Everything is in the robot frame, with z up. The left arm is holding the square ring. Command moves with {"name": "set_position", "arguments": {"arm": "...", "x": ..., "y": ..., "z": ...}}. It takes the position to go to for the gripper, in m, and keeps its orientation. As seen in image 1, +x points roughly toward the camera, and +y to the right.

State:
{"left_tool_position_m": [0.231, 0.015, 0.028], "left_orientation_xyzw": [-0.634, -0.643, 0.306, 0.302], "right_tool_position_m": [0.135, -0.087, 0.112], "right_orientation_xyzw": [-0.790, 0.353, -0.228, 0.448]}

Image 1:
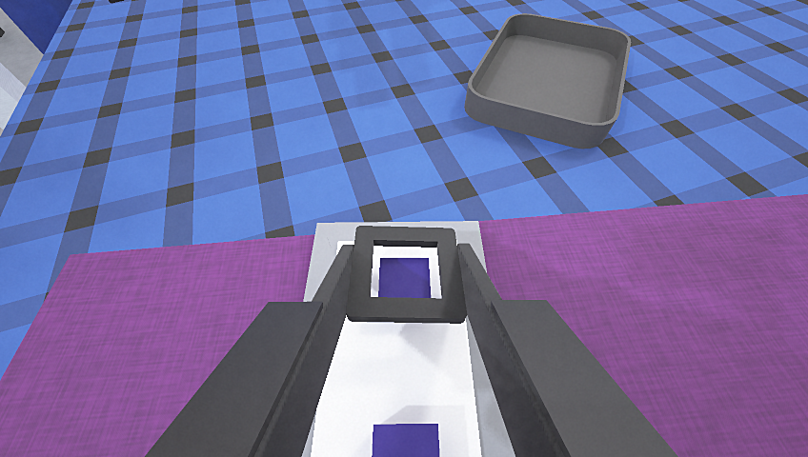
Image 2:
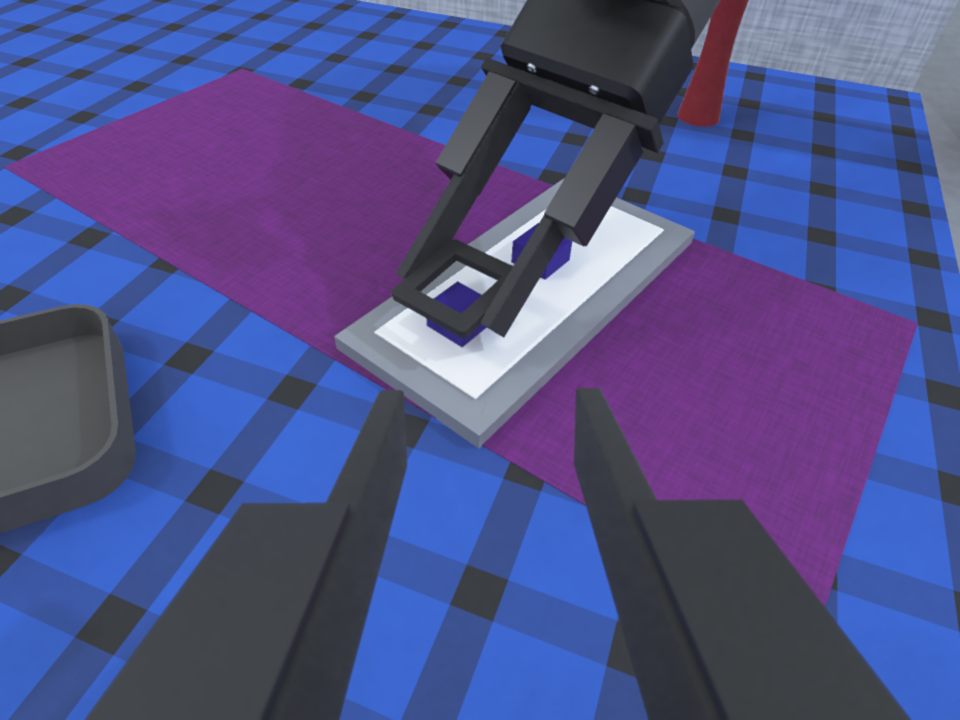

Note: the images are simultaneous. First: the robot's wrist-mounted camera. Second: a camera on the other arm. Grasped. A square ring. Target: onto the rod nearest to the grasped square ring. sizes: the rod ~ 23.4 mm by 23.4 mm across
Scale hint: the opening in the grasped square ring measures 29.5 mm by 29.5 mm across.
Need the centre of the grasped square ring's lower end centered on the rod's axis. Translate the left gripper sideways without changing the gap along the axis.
{"name": "set_position", "arguments": {"arm": "left", "x": 0.231, "y": 0.014, "z": 0.028}}
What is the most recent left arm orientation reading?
[-0.634, -0.643, 0.306, 0.302]
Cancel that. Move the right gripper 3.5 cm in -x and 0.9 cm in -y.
{"name": "set_position", "arguments": {"arm": "right", "x": 0.100, "y": -0.096, "z": 0.112}}
